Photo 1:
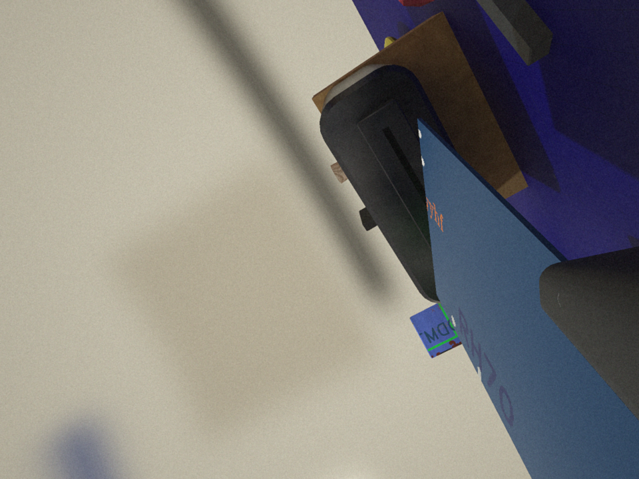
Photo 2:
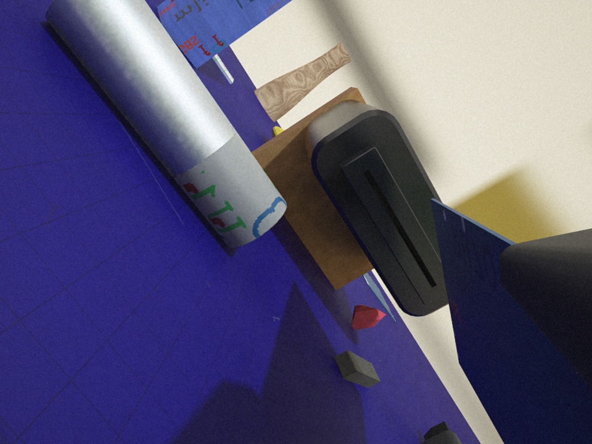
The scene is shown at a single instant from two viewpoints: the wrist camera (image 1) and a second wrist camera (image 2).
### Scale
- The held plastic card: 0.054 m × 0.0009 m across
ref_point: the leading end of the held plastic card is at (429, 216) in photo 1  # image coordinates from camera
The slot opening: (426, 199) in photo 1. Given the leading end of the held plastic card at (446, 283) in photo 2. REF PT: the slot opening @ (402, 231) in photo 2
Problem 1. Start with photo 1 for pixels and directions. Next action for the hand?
Swing the held plastic card's back end 7 degrees left and 9 degrees up in the image, pivoting on its tip. Roll it 20 degrees counterclockwise, as seen from its back end. Move the held plastic card 0.006 m right and 0.005 m down in the image. Then guide it straight in.

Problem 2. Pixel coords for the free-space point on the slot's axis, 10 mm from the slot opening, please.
(432, 208)

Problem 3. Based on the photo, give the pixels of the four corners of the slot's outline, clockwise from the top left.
(382, 130), (388, 126), (465, 261), (459, 264)

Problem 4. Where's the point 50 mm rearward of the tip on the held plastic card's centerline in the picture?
(517, 351)

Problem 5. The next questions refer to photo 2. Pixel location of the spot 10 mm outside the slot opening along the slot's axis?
(409, 241)

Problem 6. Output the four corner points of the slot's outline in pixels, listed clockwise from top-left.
(363, 173), (369, 170), (436, 284), (431, 287)

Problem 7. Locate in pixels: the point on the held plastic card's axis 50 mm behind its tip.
(513, 367)

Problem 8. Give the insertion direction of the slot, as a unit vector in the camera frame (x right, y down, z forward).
[-0.03, -0.33, 0.94]

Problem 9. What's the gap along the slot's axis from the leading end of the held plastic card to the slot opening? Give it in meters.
0.032 m

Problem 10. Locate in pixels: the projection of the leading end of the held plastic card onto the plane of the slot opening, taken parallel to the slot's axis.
(415, 243)

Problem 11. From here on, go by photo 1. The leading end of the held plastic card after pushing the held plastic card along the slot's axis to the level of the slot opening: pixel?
(410, 185)
